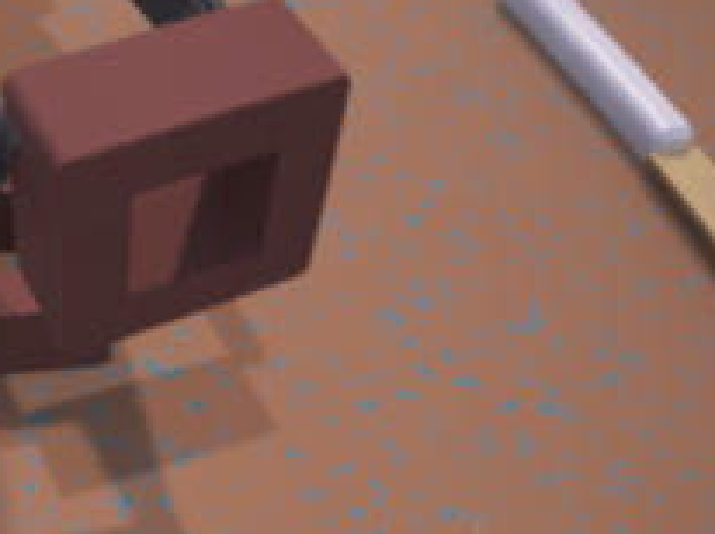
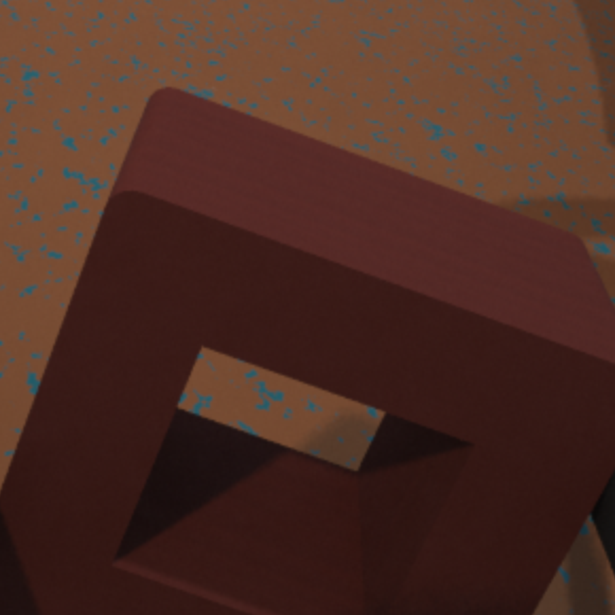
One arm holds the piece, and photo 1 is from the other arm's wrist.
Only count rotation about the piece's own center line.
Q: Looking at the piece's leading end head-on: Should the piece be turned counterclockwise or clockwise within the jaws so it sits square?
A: clockwise
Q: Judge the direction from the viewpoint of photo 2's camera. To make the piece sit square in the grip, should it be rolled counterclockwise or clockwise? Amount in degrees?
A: 21 deg counterclockwise
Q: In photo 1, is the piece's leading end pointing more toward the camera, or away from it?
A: toward
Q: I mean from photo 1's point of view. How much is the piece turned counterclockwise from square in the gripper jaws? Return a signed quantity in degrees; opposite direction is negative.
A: +21
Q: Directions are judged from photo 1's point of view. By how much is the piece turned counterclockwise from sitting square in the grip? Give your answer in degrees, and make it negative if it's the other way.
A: +21
